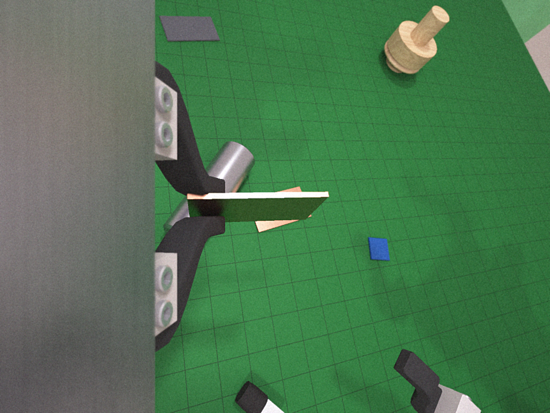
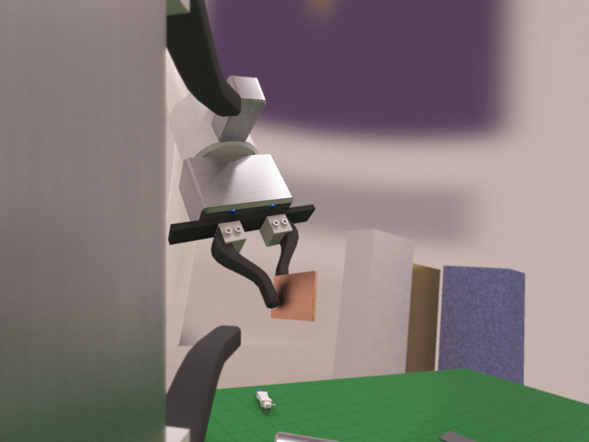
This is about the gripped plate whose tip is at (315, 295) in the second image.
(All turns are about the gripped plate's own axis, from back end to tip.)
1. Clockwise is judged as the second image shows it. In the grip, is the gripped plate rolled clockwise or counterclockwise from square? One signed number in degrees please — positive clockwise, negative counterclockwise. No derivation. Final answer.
+20
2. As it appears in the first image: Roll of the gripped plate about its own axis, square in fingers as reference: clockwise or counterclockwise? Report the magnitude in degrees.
20° counterclockwise
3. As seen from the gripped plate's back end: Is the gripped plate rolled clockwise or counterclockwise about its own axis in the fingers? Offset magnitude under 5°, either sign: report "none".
Counterclockwise
